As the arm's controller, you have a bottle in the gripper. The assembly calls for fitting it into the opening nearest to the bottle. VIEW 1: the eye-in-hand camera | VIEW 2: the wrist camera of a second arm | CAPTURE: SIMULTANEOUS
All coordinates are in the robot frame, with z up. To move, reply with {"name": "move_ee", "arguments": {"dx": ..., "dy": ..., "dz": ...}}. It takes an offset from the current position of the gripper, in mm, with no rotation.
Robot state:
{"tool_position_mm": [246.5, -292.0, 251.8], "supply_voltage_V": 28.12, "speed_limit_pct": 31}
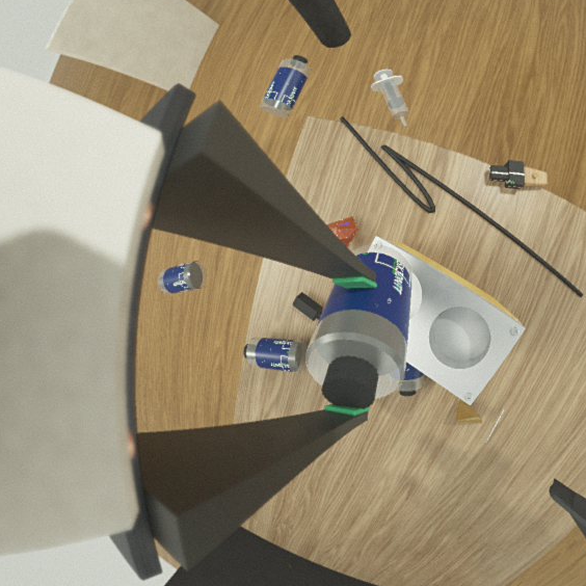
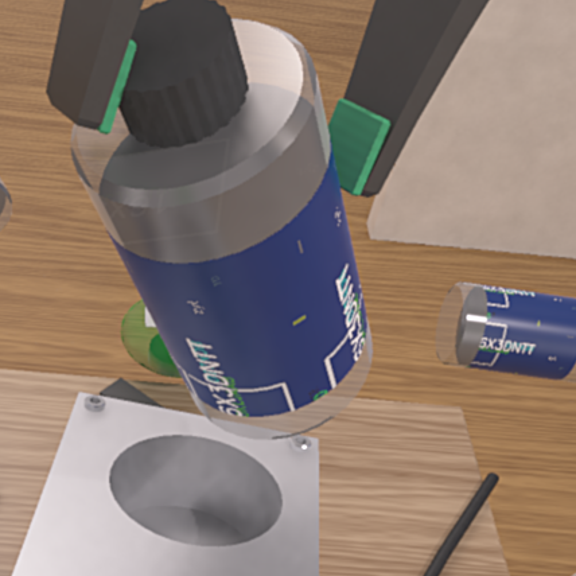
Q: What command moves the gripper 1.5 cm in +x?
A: {"name": "move_ee", "arguments": {"dx": 15.0, "dy": 0.0, "dz": 0.0}}
